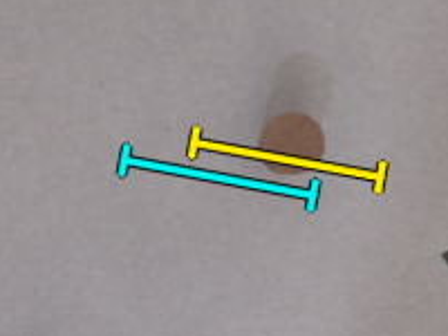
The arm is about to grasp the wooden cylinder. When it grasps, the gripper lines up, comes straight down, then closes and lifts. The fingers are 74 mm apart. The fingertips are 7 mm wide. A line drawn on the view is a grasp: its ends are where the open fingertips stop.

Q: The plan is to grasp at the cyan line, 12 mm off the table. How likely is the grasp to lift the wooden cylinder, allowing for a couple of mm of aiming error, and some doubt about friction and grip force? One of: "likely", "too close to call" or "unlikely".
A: unlikely
